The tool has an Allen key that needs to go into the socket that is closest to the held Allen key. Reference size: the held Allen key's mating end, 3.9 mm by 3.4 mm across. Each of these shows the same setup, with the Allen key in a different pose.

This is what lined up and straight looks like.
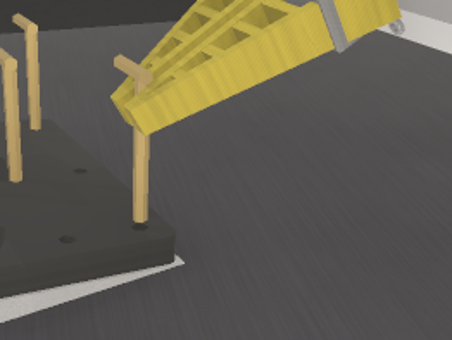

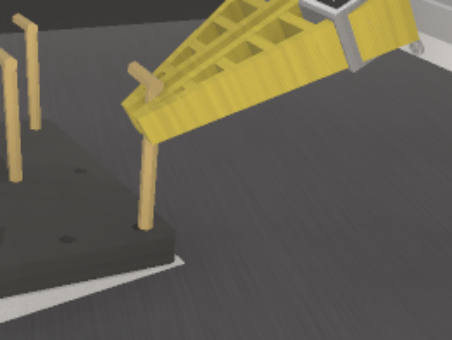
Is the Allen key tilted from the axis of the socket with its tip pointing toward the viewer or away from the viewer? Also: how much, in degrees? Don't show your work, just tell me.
Away, 1°
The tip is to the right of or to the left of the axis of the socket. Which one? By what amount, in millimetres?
Right, 1 mm

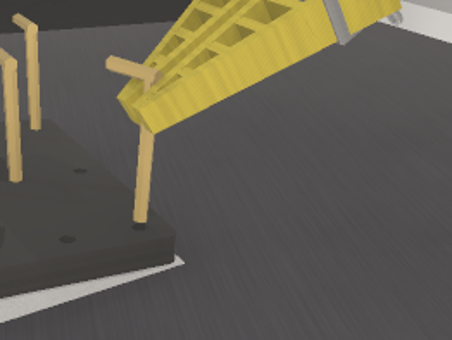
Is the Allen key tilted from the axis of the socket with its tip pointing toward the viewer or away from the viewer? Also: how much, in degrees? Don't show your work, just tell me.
Toward, 1°
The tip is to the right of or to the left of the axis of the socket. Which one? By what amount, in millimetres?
0 mm

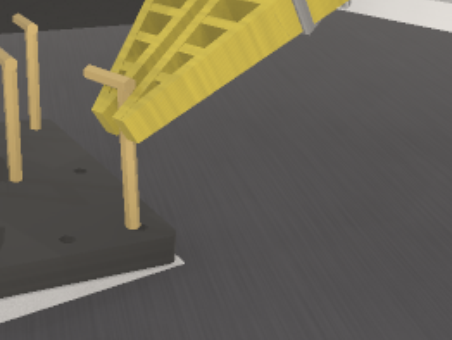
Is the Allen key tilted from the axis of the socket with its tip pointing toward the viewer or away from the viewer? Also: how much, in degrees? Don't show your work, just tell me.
Away, 2°
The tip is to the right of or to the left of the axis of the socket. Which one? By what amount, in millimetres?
Left, 2 mm
